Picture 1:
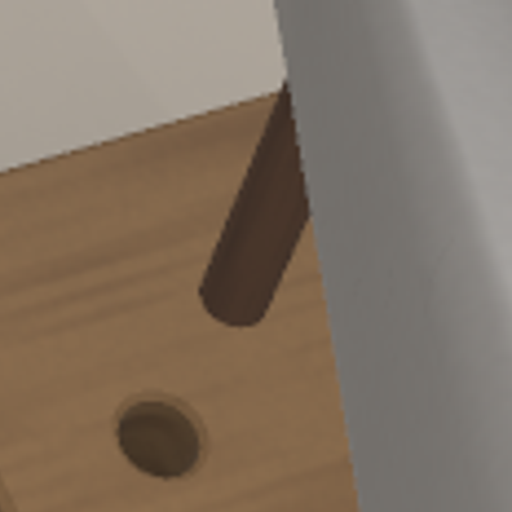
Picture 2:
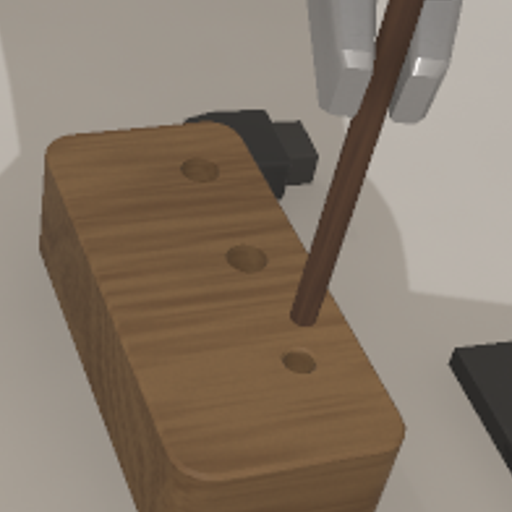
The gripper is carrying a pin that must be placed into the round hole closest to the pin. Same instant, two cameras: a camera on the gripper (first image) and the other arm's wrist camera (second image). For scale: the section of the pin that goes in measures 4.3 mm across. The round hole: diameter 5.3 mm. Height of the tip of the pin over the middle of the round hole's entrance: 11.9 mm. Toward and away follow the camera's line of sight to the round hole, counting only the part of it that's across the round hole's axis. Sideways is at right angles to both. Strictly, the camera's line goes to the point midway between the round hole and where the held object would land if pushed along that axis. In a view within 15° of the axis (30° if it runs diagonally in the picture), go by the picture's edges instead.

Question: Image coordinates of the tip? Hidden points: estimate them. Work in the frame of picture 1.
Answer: [232, 300]
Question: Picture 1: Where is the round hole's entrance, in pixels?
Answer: [160, 435]
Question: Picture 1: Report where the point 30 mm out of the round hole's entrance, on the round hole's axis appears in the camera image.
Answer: [285, 196]
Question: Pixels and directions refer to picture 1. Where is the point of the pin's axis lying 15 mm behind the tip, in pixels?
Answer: [288, 169]
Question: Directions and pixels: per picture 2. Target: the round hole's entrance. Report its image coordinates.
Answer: [300, 360]
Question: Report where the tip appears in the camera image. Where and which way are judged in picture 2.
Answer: [302, 319]
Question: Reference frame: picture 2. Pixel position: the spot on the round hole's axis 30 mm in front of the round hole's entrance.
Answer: [341, 215]
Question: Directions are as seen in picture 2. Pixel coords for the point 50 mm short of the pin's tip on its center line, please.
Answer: [394, 37]
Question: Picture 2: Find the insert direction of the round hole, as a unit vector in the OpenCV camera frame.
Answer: [-0.09, 0.66, 0.75]
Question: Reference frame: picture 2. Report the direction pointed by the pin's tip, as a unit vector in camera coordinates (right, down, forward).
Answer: [-0.11, 0.64, 0.76]
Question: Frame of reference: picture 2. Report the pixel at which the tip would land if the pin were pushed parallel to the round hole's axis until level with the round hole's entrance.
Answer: [287, 372]
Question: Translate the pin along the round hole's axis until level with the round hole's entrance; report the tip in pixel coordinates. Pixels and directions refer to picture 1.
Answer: [185, 390]
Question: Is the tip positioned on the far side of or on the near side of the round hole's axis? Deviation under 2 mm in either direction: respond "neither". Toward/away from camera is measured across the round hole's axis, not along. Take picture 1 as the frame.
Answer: far side
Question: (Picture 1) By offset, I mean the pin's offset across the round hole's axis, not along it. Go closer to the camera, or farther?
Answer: Closer.
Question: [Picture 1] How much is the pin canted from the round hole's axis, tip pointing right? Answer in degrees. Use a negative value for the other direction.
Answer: 2
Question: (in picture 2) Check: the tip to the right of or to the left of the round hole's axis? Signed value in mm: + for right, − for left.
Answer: -1
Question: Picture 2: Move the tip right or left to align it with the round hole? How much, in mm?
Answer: right, 1 mm
